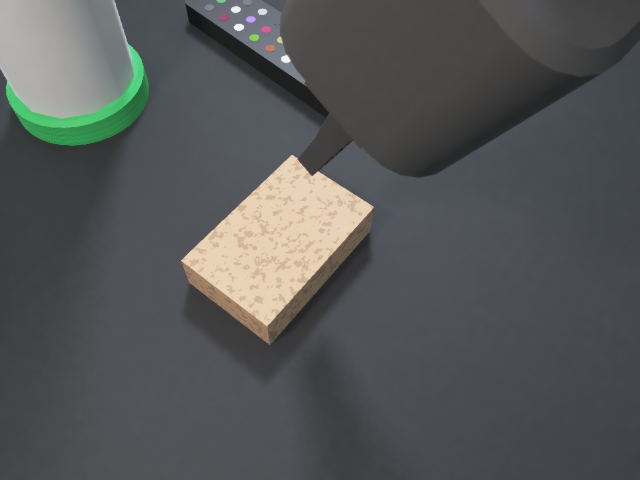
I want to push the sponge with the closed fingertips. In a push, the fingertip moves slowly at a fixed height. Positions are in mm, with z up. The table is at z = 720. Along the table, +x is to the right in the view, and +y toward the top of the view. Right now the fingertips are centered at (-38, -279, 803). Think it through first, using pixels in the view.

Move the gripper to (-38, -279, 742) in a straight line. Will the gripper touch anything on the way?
Path of the gripper's tip: (318, 156) to (316, 224)
Height above the table: 83 mm to 22 mm
After 54 mm, a finger hits the sponge at (322, 226).
Answer: Yes
